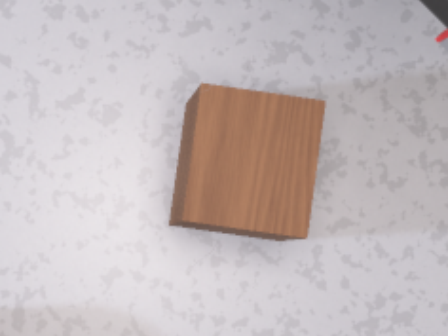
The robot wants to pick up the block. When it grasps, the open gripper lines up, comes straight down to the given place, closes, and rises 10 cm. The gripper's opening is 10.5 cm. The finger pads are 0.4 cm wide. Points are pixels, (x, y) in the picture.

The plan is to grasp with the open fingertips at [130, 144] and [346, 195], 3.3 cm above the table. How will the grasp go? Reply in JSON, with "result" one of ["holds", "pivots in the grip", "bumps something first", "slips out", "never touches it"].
{"result": "holds"}
